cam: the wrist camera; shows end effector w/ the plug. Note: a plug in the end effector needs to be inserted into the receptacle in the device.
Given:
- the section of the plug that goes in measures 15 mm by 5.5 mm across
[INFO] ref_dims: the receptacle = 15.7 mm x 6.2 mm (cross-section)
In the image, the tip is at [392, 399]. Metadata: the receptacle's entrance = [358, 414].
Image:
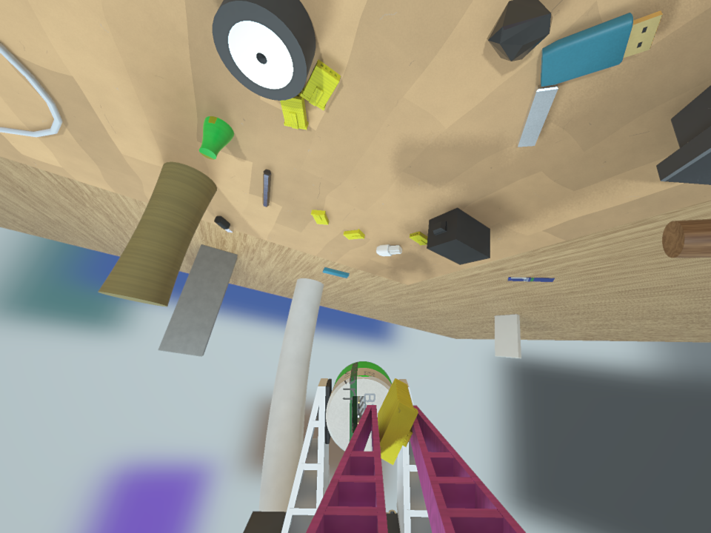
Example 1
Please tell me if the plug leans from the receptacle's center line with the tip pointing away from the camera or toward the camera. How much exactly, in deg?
Toward, 3 degrees
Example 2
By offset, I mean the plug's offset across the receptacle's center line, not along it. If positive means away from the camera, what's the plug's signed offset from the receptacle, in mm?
-12.3 mm
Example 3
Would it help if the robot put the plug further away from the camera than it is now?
Yes
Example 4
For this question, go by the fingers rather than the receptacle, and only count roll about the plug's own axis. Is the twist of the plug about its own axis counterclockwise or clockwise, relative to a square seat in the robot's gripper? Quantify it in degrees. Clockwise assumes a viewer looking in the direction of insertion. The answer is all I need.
Clockwise, 27 degrees
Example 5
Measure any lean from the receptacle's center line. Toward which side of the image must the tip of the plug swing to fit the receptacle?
Left
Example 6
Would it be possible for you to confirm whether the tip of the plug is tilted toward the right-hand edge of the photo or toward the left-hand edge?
It is tilted toward the right-hand edge.
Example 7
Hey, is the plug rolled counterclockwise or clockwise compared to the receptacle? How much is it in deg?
Clockwise, 27 degrees
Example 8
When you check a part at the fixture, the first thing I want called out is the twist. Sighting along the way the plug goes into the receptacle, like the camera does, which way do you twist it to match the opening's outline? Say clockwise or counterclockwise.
counterclockwise
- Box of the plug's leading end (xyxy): [377, 377, 407, 420]
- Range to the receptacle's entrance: 13.9 cm
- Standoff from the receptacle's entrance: 2.22 cm
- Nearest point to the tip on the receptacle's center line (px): [357, 438]
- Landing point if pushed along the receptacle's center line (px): [387, 382]
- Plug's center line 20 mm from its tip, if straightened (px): [399, 421]
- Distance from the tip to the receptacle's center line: 1.92 cm
